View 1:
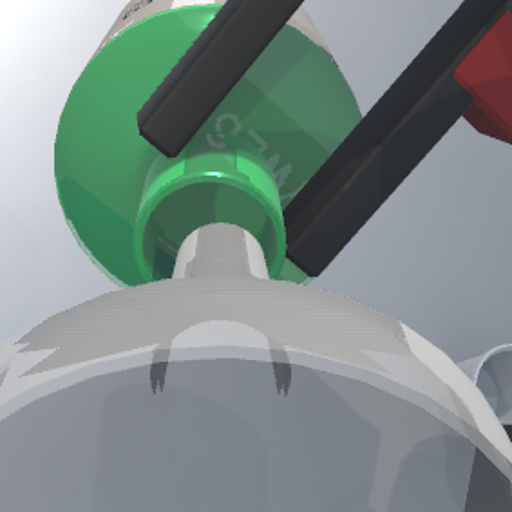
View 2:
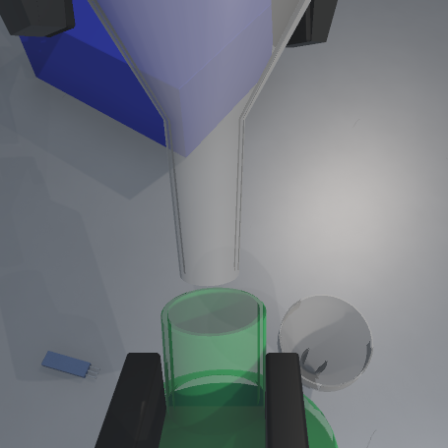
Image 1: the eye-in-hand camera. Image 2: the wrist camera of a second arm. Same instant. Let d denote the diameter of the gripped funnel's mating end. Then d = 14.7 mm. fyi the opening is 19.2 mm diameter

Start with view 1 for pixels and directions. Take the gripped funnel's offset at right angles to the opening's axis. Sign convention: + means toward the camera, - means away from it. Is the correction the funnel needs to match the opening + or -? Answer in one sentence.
The correction is -.

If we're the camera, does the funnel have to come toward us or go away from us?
away from us

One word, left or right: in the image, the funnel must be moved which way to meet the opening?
left

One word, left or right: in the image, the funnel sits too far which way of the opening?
right
